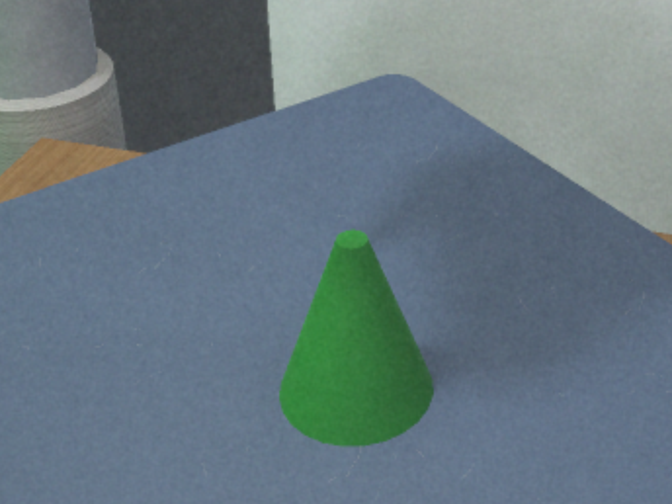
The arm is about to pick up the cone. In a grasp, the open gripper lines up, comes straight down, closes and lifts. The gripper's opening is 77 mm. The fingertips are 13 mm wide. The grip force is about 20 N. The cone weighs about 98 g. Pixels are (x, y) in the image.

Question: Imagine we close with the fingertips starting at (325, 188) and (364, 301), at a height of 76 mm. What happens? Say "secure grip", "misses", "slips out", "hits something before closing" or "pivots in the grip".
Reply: secure grip
